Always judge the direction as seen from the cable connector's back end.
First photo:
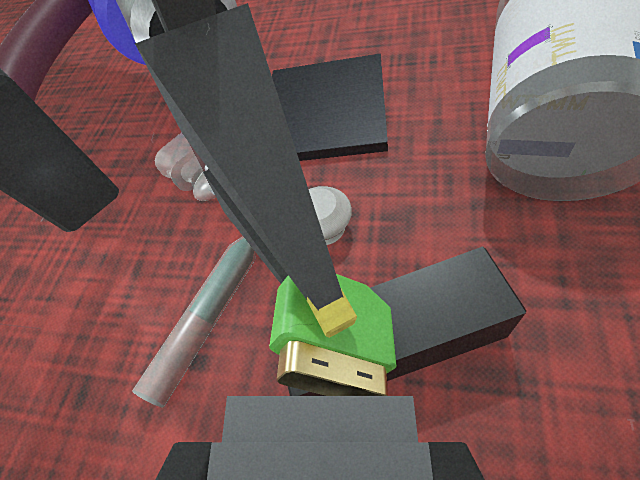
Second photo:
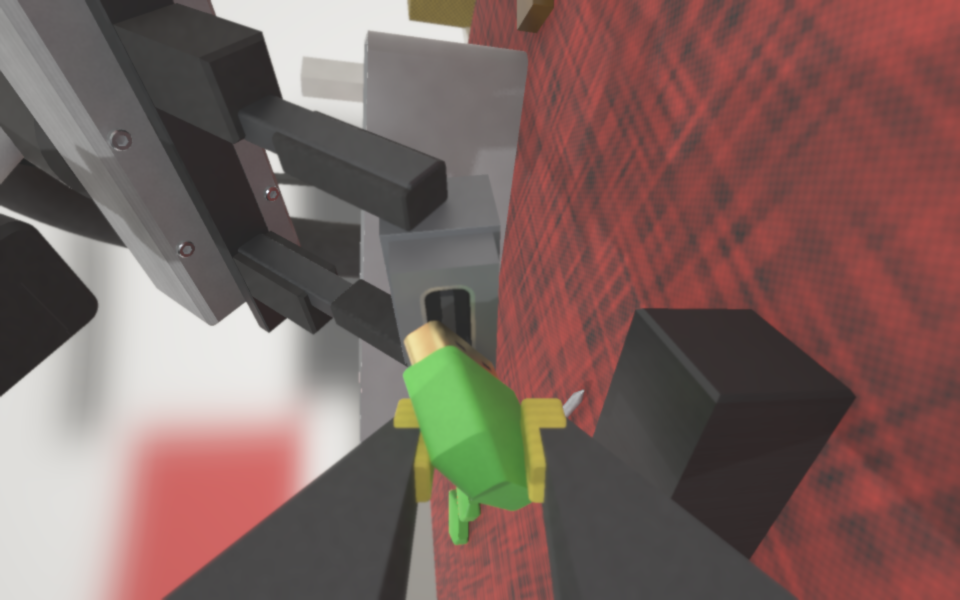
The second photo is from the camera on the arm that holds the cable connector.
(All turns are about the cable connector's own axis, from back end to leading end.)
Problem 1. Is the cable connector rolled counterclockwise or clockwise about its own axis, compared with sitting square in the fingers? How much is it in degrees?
counterclockwise, 27 degrees
